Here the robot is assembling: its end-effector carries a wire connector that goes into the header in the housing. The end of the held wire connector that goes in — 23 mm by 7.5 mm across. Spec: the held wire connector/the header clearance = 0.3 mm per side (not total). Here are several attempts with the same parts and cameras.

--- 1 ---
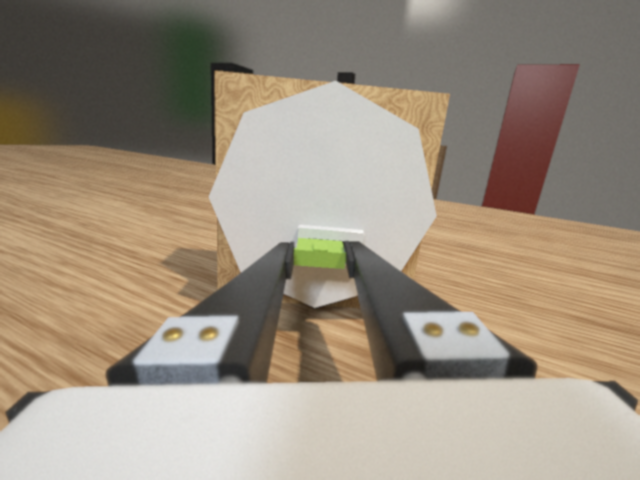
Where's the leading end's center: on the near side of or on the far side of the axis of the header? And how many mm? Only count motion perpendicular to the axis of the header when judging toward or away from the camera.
1.1 mm to the near side

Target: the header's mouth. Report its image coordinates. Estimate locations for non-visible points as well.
[329, 247]

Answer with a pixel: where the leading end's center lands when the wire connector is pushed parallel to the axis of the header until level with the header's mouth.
[319, 245]

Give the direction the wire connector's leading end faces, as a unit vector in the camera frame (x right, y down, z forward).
[-0.01, -0.31, 0.95]

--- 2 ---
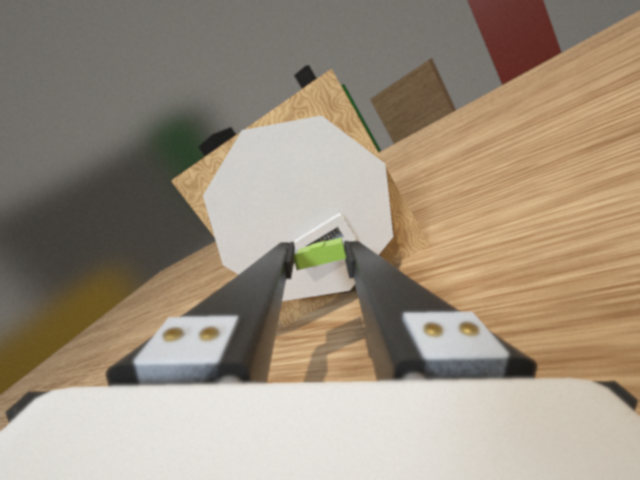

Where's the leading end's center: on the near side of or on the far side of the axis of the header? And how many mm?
5.3 mm to the near side

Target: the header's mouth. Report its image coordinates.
[324, 241]

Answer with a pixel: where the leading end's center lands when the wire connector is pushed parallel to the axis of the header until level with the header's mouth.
[321, 233]

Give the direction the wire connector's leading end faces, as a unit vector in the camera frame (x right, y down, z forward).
[0.10, -0.15, 0.98]

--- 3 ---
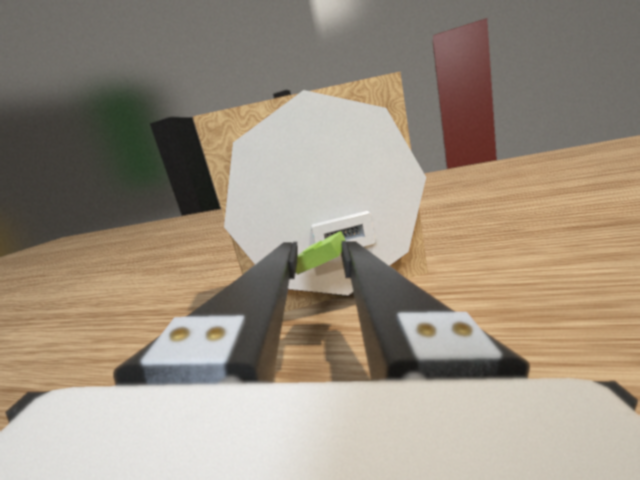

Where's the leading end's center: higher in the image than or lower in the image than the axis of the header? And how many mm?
1.9 mm lower

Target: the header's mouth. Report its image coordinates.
[344, 235]

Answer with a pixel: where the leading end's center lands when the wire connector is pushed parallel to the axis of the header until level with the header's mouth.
[321, 239]

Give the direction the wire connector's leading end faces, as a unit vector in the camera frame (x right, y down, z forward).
[0.34, -0.29, 0.90]
